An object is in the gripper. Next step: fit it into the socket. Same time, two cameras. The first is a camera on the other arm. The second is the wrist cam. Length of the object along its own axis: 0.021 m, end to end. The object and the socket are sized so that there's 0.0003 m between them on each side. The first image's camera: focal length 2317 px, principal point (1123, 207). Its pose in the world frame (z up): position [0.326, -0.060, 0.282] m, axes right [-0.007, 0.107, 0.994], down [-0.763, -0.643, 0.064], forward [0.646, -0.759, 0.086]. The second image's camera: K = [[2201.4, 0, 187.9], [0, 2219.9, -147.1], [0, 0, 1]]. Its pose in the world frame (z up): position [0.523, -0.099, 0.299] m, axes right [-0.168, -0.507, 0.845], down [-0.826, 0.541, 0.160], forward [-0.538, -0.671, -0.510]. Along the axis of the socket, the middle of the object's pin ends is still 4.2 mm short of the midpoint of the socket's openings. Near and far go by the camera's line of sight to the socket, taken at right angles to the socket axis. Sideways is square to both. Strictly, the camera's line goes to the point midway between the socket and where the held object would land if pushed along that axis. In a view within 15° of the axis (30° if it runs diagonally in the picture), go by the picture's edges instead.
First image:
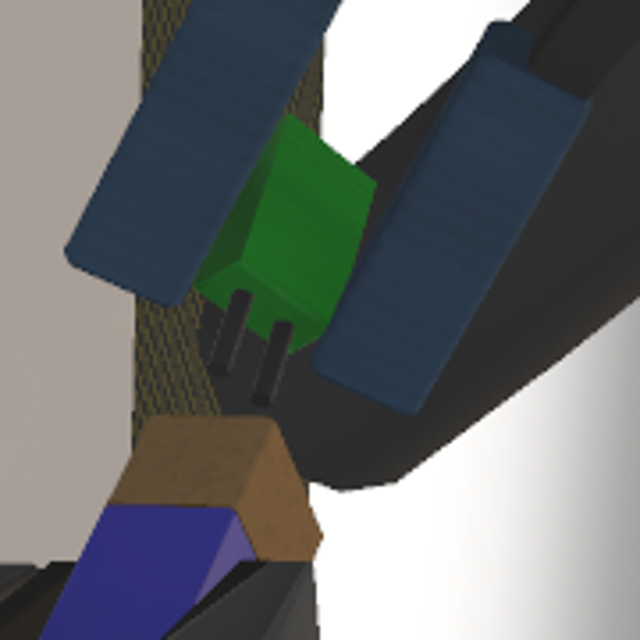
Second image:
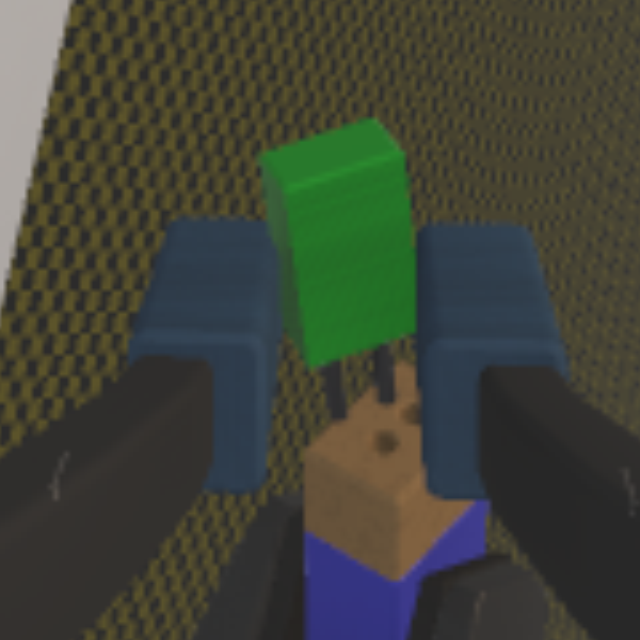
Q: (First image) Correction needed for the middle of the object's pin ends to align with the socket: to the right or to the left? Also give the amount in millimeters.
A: right, 2.2 mm

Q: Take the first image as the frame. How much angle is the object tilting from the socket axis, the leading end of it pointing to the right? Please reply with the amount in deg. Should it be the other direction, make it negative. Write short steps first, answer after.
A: Leading end at (240, 385)
20 mm back along its center line: (309, 166)
If it were straight, that would be at (338, 173)
The difference has a component of 30.3 px to the left
At about 15.19 px/mm, that's 30.3 / 15.19 = 2.0 mm
Its tail end leans asin(2.0 / 20) = 6° that way, so its leading end points to the right
Answer: 6

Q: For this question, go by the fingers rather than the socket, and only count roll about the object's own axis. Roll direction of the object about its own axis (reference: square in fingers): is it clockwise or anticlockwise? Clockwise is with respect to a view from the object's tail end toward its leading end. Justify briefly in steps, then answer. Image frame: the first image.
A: Across its leading end, its midline runs from (210, 364) to (269, 405)
Square in the fingers, that would run from (202, 372) to (277, 398)
So it's rolled about 23° anticlockwise
Answer: anticlockwise

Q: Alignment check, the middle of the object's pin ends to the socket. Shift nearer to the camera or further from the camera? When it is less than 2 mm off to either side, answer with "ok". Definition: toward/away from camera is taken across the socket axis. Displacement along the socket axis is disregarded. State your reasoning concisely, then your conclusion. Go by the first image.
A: The first image: leading end at (240, 385), socket at (240, 474)
The second image: leading end at (362, 406), socket at (398, 426)
Let g be the gap along the axis, d the offset away from the first image's camera, and s the offset to the right in the first image
s ≈ -2.2 mm
In the first image it looks 5.1 mm out along the axis: 0.81 g - 0.59 d - 0.01 s = 5.1
In the second image it looks 1.2 mm out along the axis: 0.72 g + 0.69 d - 0.03 s = 1.2
Solving: g = 4.2 mm, d = -2.8 mm
Answer: further

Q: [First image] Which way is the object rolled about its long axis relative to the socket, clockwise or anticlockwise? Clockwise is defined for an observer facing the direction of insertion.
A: clockwise

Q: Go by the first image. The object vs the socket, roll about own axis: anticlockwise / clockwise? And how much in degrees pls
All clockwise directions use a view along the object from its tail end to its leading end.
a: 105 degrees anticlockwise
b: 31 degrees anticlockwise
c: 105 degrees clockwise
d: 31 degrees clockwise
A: d
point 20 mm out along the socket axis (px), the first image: (339, 253)
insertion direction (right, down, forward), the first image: [-0.06, 0.67, -0.74]
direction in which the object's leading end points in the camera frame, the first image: [0.03, 0.70, -0.71]
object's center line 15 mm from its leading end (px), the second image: (339, 224)
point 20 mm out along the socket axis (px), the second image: (401, 192)
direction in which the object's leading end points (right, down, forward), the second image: [0.13, 0.88, 0.46]
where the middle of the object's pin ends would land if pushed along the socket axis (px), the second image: (362, 454)
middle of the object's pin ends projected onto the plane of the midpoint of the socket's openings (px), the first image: (216, 435)

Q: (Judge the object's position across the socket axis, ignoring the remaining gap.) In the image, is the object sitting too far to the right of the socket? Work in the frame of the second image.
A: No
